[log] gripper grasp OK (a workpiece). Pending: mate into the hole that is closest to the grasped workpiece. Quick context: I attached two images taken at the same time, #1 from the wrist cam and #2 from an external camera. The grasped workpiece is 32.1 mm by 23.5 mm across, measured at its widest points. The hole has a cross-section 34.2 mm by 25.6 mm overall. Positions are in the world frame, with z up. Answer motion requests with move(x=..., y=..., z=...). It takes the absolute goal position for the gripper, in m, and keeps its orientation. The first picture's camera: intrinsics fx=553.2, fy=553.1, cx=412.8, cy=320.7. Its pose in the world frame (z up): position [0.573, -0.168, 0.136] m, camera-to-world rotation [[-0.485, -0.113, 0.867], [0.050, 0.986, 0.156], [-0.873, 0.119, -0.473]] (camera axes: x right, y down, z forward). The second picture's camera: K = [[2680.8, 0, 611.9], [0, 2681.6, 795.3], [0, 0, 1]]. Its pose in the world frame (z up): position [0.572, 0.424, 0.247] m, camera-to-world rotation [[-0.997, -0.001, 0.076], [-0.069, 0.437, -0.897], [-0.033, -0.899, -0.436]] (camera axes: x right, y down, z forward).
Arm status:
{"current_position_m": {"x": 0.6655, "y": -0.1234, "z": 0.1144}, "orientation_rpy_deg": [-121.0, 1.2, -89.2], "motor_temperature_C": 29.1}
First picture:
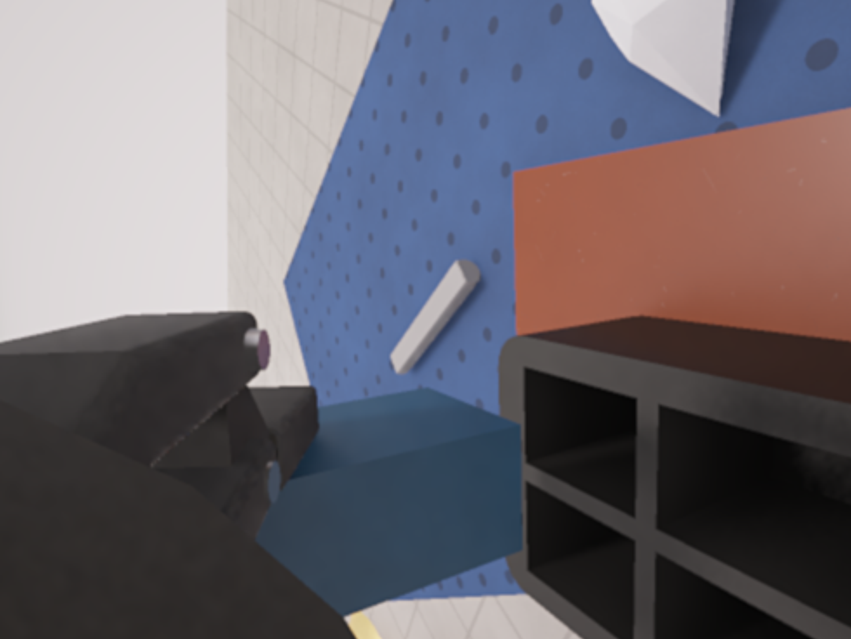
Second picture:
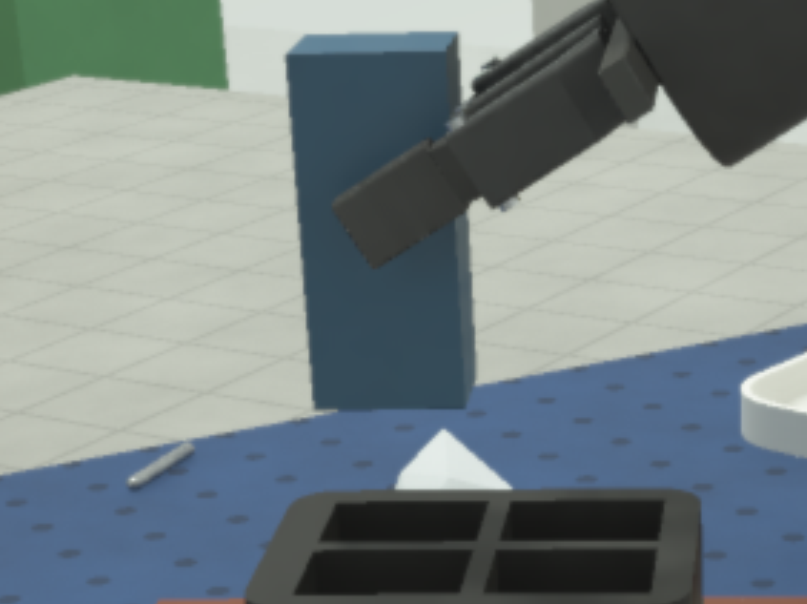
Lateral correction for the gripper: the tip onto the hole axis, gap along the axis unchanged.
move(x=0.6654, y=-0.1223, z=0.1144)
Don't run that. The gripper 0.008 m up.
move(x=0.6655, y=-0.1234, z=0.1224)
